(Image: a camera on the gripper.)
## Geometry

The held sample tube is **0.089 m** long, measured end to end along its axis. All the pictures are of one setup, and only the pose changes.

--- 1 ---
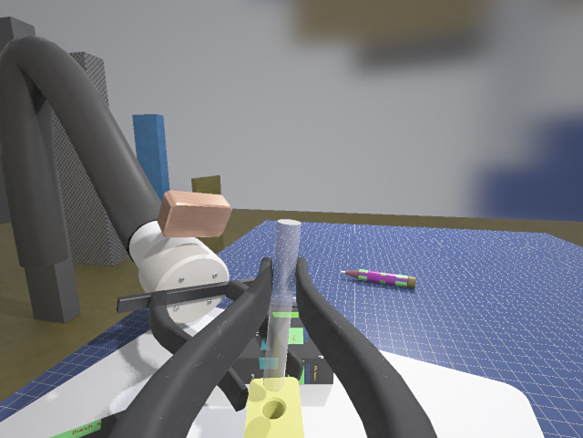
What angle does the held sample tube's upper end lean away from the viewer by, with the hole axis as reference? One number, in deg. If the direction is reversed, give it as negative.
-1
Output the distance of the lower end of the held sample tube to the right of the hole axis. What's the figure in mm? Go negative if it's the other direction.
0
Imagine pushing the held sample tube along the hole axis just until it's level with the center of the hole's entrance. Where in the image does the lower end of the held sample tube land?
(273, 404)
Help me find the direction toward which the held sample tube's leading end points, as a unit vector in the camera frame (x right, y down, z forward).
[-0.10, 0.97, 0.21]
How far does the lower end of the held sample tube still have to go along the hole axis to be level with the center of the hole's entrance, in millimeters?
12 mm

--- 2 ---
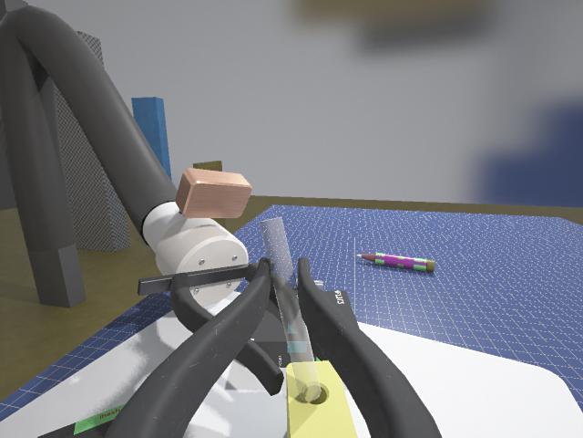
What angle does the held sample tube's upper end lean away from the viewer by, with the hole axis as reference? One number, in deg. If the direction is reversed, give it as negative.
11
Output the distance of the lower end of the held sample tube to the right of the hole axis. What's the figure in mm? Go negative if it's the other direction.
-2
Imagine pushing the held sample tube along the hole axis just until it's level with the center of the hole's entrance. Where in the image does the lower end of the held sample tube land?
(310, 397)
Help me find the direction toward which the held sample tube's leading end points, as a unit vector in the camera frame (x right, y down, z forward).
[0.22, 0.97, 0.04]
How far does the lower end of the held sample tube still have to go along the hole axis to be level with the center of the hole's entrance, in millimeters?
2 mm

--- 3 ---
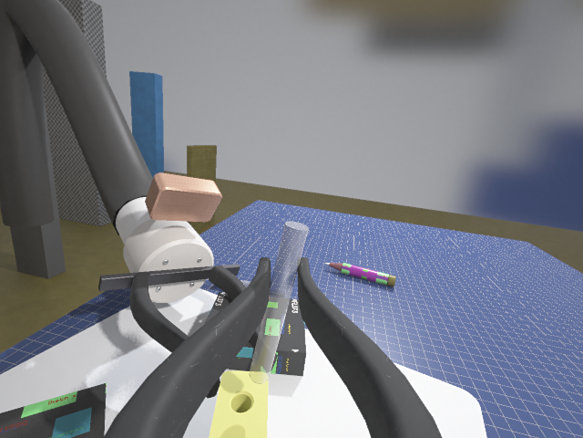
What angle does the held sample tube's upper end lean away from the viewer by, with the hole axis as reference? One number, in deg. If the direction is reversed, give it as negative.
-1
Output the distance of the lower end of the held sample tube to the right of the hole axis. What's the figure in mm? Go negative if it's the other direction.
9
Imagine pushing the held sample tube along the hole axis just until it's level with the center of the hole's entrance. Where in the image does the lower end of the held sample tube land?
(256, 402)
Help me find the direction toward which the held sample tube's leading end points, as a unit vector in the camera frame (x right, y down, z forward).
[-0.23, 0.93, 0.28]
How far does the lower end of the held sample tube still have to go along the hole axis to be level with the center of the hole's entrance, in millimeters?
19 mm

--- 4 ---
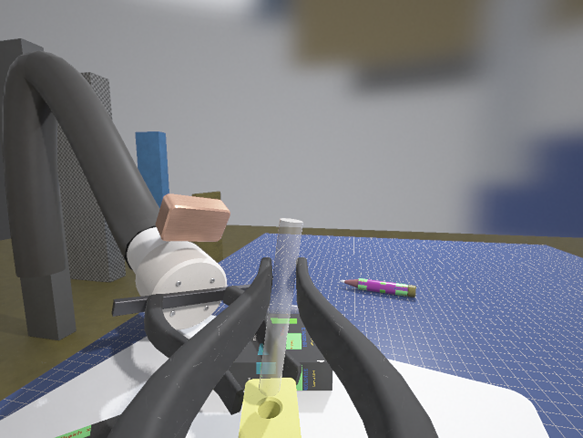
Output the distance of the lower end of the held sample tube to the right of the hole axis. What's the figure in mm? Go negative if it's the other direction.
0
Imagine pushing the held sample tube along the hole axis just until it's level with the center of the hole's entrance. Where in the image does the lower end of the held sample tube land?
(269, 404)
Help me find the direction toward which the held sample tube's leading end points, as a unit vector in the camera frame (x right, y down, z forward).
[-0.13, 0.98, 0.14]
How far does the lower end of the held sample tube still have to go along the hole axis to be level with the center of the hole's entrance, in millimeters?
9 mm

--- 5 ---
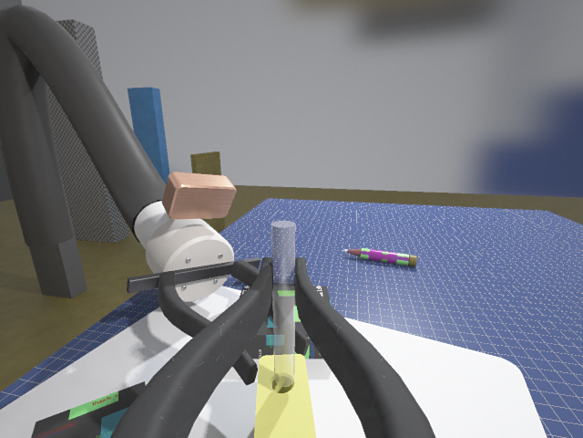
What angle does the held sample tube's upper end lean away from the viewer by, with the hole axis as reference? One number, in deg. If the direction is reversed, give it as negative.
0
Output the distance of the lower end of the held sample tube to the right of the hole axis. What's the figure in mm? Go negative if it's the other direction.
1
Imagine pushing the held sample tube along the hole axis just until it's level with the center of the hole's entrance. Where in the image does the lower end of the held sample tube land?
(284, 387)
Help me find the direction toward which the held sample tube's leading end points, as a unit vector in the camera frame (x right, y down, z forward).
[0.00, 0.96, 0.28]
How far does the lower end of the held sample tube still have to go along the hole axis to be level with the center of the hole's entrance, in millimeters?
6 mm

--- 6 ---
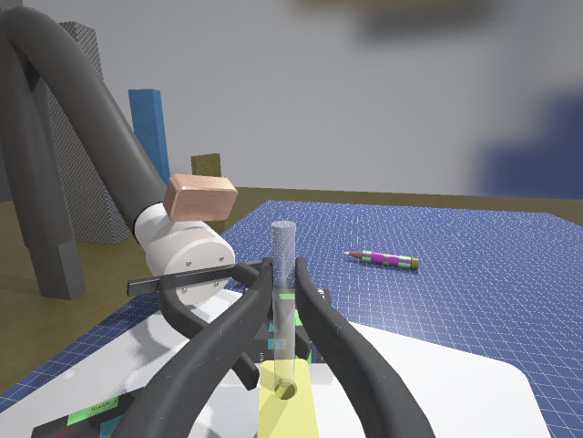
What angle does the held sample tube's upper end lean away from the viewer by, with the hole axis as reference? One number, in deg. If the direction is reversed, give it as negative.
0
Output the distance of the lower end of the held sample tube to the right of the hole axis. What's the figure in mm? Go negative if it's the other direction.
0
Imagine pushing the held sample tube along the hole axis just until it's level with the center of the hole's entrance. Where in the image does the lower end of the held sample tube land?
(284, 388)
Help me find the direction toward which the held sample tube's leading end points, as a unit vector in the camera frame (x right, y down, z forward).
[0.00, 0.96, 0.28]
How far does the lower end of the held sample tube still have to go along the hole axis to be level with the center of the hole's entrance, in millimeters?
7 mm

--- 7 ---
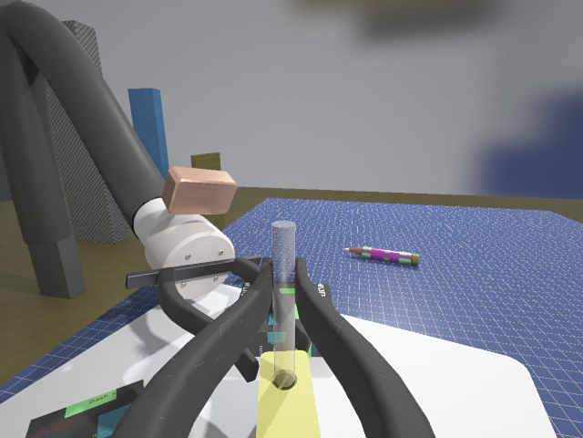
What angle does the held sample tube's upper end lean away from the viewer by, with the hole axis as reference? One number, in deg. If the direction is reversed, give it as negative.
0
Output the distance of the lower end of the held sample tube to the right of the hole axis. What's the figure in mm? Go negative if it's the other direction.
0
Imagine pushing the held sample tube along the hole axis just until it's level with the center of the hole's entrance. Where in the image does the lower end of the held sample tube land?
(284, 379)
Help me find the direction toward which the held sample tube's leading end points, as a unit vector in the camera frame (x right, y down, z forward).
[0.00, 0.96, 0.28]
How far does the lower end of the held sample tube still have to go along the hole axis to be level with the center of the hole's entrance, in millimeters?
0 mm

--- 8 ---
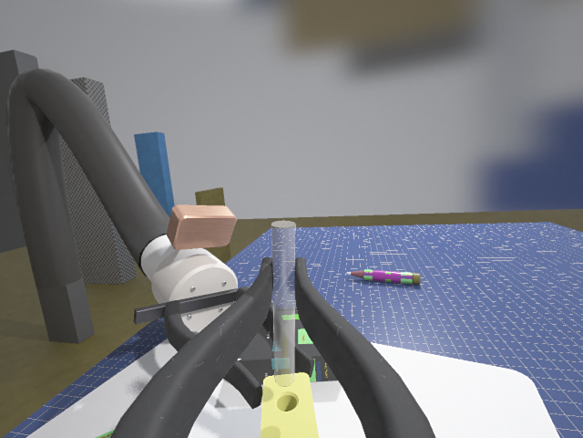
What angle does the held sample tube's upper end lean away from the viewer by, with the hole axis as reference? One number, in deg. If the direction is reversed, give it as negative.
-6
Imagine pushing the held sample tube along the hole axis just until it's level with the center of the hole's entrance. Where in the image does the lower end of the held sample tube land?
(286, 405)
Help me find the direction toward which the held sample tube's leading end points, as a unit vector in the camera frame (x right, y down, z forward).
[0.00, 0.96, 0.28]
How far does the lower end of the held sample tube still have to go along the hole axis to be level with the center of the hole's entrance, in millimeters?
17 mm
